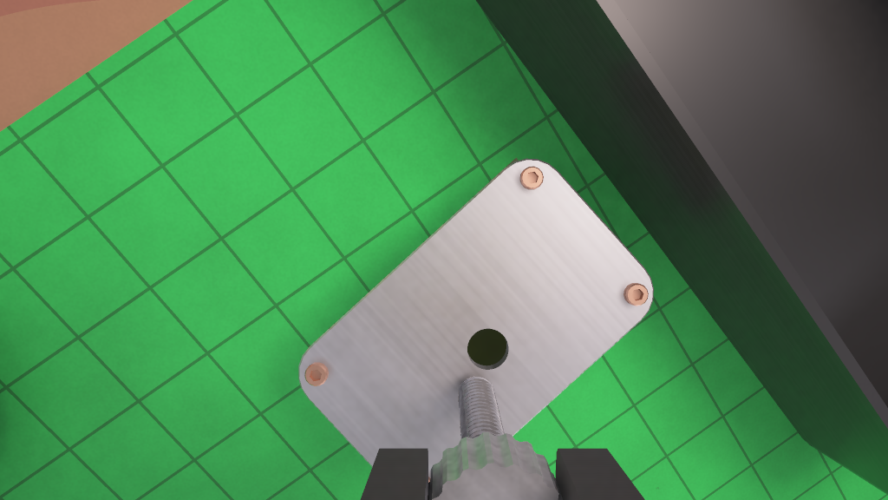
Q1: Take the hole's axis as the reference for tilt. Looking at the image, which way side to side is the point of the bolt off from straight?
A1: Right
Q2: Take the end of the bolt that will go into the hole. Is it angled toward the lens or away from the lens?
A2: Toward the lens
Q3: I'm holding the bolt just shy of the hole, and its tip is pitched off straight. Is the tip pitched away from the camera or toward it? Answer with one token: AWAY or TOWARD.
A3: TOWARD
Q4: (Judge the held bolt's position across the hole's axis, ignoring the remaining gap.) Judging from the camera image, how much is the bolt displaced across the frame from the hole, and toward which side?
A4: 5.2 mm toward the left
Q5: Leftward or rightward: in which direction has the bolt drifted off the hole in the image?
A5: Leftward
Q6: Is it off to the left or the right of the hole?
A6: left
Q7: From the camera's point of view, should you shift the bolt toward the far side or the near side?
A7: The near side
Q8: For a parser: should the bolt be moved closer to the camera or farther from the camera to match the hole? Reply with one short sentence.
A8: It should be moved closer to the camera.
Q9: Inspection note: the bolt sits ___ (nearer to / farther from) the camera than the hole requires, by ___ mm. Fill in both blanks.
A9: Farther from, 7.8 mm
